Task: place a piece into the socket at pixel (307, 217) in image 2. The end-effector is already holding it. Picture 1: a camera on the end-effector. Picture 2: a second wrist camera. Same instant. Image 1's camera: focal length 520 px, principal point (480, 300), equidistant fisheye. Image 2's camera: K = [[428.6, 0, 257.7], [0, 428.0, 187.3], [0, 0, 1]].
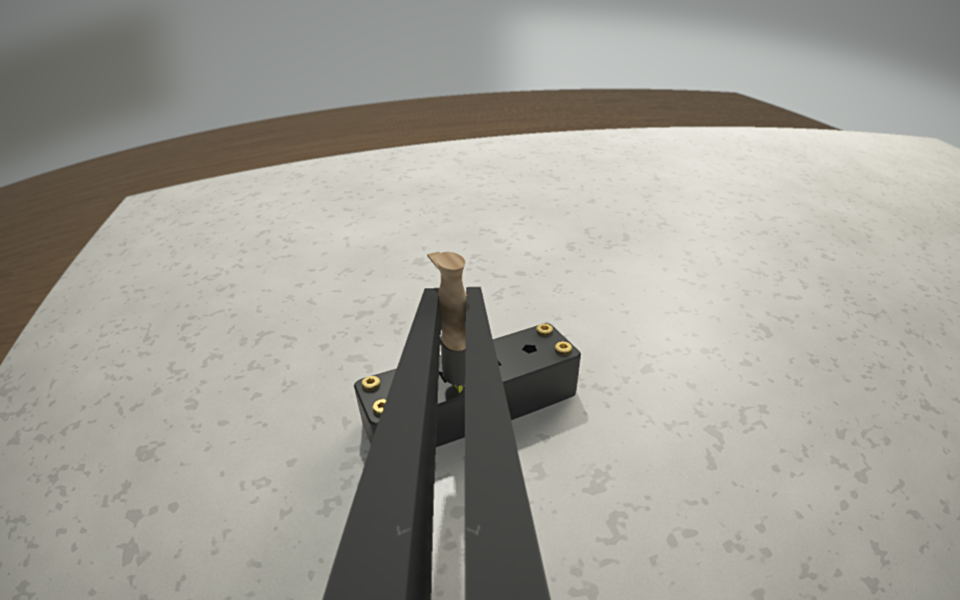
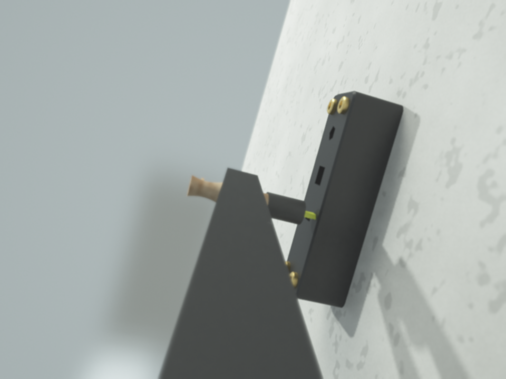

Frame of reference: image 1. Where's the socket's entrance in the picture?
(443, 376)

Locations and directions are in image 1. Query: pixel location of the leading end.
(457, 386)

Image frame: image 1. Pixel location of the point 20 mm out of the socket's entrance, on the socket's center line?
(439, 326)

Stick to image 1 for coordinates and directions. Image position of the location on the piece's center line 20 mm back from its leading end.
(454, 335)

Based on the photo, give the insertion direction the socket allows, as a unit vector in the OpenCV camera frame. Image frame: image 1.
[0.02, 0.85, 0.53]

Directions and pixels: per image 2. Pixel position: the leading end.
(313, 215)

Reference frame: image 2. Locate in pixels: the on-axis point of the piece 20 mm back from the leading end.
(260, 202)

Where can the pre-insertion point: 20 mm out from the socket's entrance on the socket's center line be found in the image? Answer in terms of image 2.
(256, 204)

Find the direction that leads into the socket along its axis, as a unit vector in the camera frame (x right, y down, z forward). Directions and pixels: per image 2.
[0.96, 0.24, 0.18]

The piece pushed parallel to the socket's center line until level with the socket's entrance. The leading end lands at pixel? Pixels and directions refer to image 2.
(314, 215)

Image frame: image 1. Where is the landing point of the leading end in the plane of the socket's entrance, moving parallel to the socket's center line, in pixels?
(457, 387)

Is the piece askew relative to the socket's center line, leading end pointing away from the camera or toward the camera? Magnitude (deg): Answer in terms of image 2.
0 deg

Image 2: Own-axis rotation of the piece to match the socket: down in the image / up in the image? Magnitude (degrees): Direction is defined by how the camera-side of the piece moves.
0 deg

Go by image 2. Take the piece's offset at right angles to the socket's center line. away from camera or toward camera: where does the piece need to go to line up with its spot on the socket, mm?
away from camera, 7.0 mm

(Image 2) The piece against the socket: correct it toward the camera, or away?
away

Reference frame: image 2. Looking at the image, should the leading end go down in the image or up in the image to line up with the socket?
down

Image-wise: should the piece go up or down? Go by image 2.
Down
